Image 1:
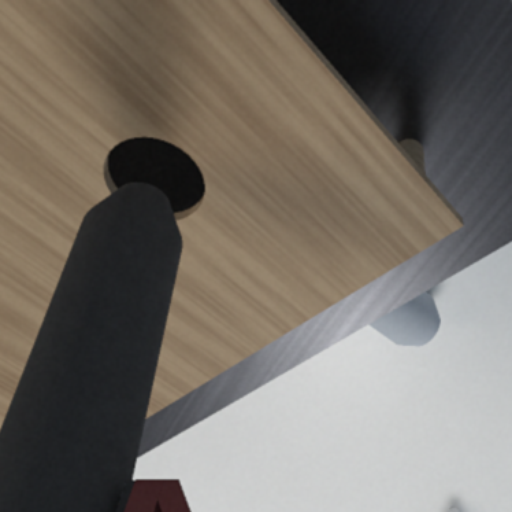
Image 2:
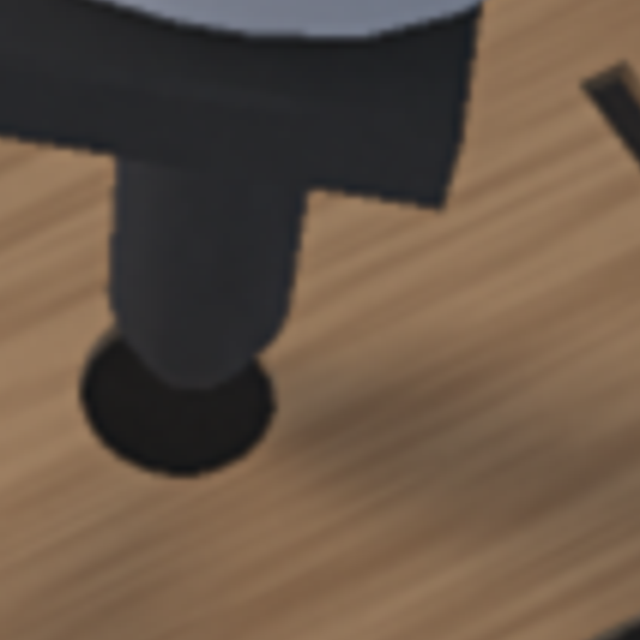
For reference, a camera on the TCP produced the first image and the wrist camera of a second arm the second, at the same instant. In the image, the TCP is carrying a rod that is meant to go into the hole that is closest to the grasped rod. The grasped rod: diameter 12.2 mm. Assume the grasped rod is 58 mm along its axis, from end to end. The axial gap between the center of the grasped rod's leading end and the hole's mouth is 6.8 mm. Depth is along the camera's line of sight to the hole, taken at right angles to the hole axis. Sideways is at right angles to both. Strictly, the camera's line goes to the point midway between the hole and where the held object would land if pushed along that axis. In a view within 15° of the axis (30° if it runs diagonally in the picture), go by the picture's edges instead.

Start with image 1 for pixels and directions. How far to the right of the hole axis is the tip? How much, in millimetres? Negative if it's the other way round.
-0.3

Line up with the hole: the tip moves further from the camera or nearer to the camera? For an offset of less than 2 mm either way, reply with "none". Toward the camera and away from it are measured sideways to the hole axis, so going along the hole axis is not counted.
none

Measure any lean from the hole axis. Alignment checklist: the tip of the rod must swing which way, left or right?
right
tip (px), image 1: (142, 205)
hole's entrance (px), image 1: (154, 181)
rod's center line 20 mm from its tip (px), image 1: (112, 306)
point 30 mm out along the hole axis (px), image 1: (92, 329)
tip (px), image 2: (194, 341)
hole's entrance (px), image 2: (178, 390)
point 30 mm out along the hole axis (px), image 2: (209, 148)
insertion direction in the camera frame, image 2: [0.00, 0.37, 0.93]
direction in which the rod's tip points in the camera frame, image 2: [0.01, 0.31, 0.95]
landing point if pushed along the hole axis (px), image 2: (187, 391)
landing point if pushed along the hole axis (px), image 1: (154, 177)
